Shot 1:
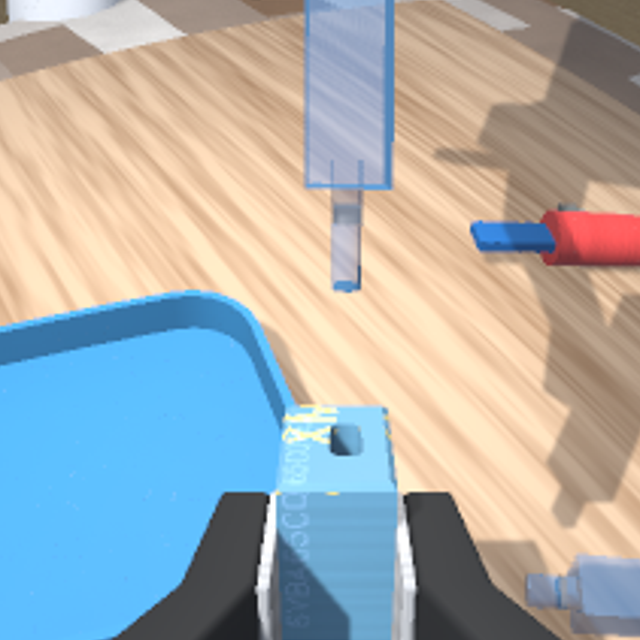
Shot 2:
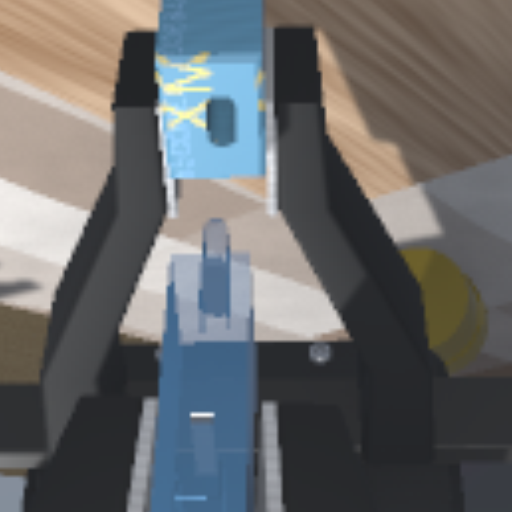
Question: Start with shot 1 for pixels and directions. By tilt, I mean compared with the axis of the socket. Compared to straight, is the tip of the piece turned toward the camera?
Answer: Yes

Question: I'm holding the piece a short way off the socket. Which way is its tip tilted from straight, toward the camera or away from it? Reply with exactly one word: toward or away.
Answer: toward

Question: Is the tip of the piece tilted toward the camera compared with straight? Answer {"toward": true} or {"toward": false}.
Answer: {"toward": true}

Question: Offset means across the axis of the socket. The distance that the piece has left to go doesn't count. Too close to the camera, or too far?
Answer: Too close.
